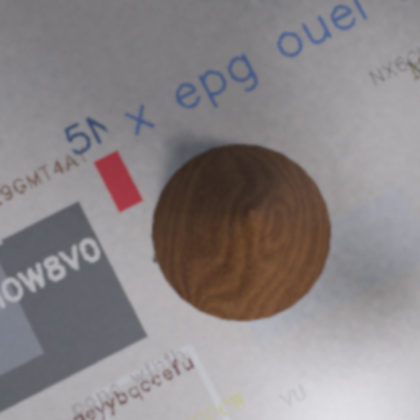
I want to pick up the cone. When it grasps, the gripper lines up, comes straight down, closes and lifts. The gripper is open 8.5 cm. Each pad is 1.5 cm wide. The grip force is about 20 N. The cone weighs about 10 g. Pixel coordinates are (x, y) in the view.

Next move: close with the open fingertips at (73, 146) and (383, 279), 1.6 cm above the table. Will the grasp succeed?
No
